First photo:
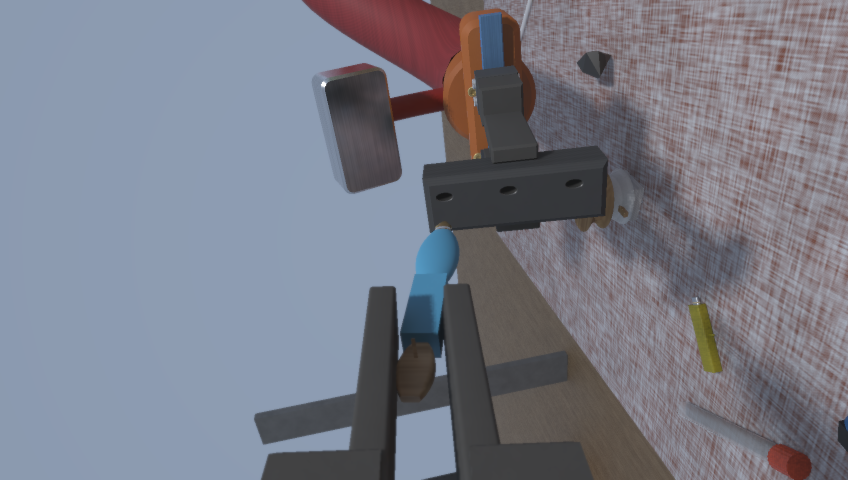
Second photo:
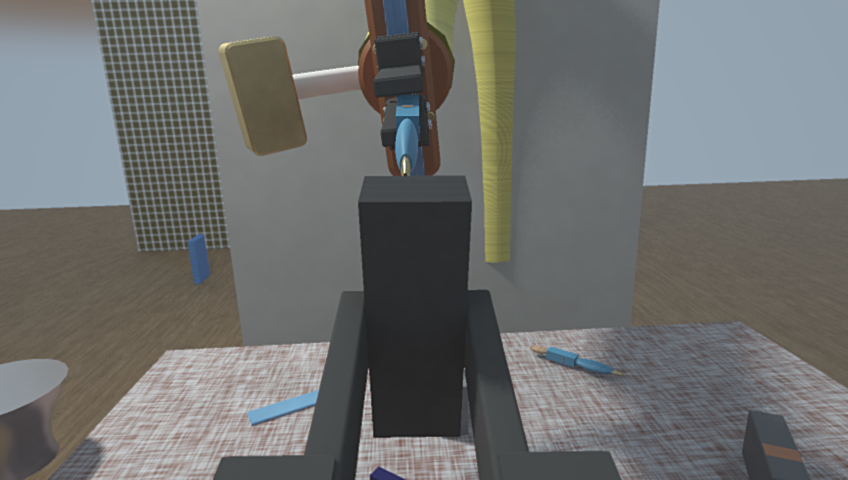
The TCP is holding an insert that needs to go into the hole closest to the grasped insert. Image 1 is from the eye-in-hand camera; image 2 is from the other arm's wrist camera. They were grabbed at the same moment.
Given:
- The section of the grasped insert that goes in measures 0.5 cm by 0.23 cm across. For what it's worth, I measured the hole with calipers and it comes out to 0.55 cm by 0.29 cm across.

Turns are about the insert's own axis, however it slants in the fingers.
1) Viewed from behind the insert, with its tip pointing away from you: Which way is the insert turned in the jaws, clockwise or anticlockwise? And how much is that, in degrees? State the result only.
6 deg anticlockwise
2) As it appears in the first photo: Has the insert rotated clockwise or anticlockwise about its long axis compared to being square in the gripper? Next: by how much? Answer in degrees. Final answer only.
6 deg anticlockwise
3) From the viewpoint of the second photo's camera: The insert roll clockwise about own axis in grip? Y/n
yes
